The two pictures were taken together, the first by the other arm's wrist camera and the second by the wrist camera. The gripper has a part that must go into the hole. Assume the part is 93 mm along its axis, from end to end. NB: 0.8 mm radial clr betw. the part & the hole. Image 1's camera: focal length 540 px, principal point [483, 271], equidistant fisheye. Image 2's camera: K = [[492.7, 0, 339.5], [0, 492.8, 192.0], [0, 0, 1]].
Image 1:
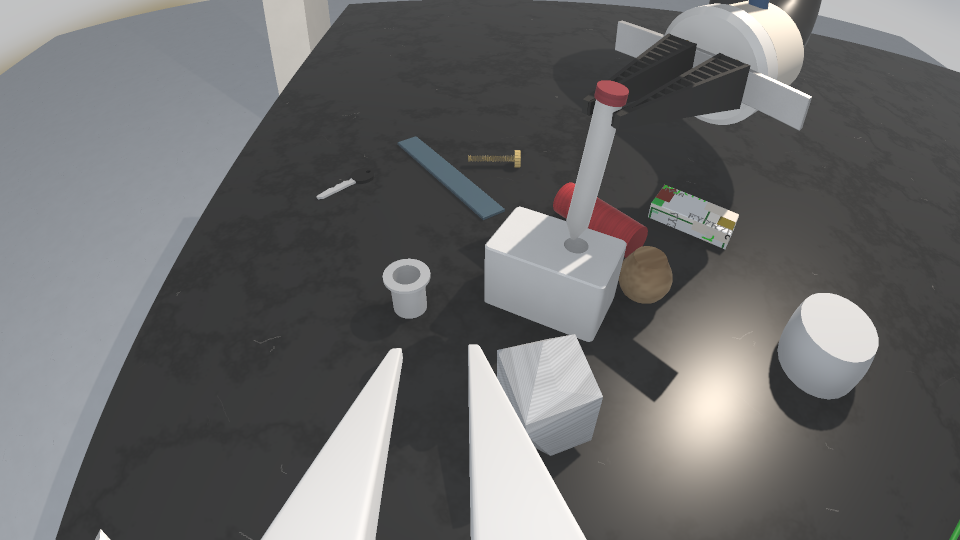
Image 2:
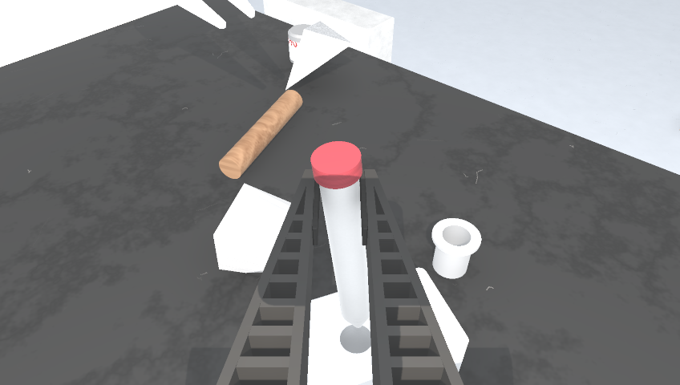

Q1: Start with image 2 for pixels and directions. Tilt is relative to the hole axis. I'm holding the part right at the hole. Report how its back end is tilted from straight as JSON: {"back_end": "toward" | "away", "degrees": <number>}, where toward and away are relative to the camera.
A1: {"back_end": "toward", "degrees": 2.1}
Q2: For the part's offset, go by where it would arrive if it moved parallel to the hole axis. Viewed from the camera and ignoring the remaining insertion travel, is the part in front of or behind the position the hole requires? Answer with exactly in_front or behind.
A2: behind
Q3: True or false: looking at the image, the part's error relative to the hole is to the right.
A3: True
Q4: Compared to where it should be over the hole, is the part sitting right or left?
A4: right
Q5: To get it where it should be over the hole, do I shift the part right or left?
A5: left
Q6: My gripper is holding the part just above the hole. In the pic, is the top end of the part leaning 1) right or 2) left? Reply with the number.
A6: 2
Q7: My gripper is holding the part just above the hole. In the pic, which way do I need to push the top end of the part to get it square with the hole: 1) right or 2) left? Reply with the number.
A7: 1
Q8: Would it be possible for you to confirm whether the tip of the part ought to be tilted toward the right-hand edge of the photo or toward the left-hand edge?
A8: It ought to be tilted toward the left-hand edge.
